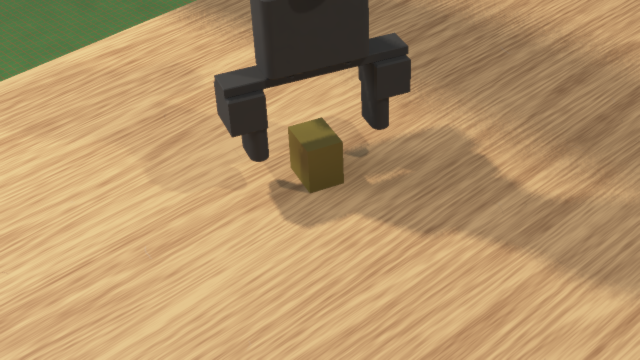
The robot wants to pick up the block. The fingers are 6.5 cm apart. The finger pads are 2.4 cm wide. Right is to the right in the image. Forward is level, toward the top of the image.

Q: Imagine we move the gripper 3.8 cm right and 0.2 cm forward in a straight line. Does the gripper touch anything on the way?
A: Yes
